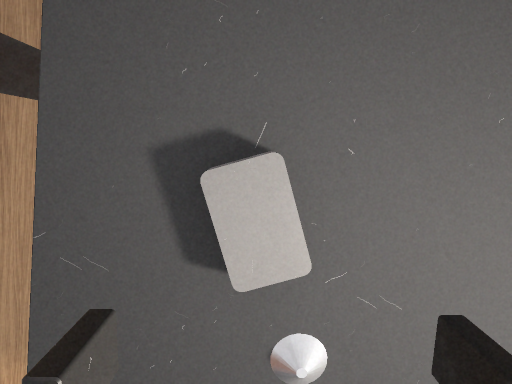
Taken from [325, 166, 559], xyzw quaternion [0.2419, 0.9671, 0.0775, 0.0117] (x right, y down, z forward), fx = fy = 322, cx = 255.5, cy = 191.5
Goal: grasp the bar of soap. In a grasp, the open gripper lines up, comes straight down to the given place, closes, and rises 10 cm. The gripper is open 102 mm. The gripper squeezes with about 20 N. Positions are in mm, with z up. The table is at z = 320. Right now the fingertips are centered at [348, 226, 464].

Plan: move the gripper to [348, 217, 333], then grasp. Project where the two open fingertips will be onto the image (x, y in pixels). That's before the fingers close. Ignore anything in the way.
[185, 218] and [327, 221]

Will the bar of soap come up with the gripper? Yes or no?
Yes

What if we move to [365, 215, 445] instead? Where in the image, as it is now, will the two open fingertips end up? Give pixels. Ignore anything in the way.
[82, 305] and [353, 309]

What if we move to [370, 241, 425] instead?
[128, 335] and [354, 338]
